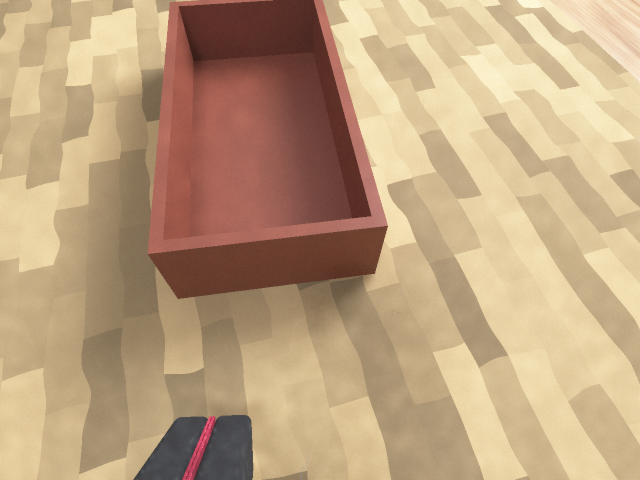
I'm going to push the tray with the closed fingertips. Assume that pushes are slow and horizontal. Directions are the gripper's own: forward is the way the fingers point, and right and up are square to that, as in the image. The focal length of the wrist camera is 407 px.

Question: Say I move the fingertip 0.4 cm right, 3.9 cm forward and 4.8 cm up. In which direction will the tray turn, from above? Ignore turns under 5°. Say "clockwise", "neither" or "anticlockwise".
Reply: neither

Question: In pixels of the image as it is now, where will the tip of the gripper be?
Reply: (244, 241)

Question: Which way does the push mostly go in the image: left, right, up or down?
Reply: up

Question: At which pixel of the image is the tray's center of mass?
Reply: (261, 130)

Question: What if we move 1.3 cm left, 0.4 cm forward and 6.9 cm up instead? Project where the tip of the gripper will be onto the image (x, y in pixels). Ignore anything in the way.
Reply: (149, 174)
